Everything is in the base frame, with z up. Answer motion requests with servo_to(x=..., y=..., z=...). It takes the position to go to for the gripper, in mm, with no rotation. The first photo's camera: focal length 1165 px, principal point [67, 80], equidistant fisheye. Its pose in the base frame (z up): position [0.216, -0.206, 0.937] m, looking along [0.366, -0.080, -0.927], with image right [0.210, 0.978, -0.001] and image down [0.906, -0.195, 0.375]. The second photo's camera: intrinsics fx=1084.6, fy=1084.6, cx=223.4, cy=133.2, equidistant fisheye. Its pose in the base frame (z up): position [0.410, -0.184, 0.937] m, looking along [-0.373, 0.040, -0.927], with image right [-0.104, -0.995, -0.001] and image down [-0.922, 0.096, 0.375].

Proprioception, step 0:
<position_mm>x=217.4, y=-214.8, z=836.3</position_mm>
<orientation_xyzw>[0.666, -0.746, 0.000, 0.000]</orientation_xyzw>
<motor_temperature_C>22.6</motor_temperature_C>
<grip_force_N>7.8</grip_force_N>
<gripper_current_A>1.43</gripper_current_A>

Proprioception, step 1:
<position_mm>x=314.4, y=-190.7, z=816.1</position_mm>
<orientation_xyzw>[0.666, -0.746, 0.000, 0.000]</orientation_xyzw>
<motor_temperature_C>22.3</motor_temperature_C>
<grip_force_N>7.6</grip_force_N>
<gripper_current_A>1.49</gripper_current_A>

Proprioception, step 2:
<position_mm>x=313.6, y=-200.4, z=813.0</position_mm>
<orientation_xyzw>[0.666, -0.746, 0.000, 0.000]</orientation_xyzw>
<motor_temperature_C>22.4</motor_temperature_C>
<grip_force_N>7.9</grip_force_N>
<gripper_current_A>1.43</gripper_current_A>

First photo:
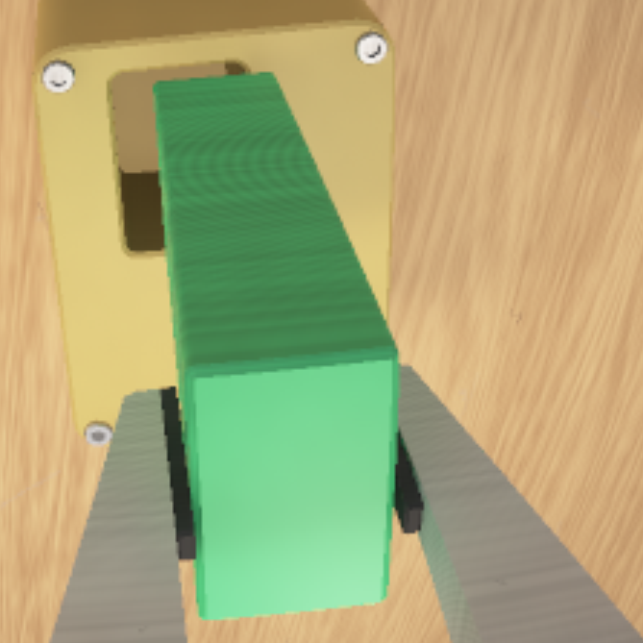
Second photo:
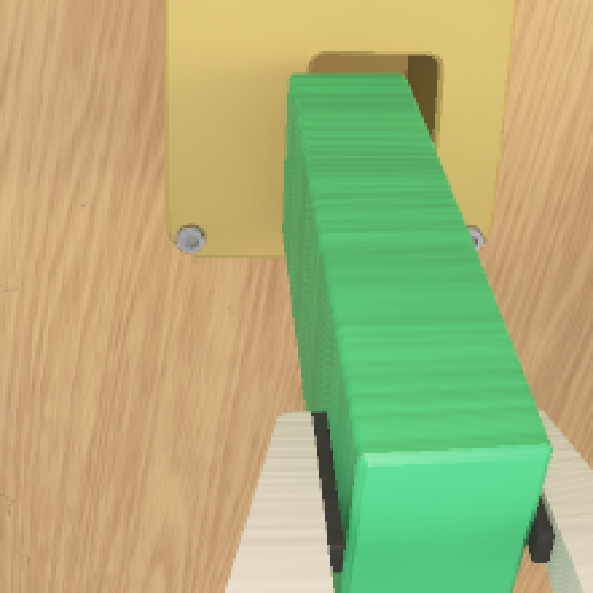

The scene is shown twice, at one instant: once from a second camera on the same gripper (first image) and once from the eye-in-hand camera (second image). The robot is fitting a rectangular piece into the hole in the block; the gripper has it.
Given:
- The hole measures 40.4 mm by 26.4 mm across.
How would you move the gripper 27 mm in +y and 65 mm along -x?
servo_to(x=248.6, y=-173.4, z=813.0)
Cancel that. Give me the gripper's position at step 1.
x=314.4, y=-190.7, z=816.1
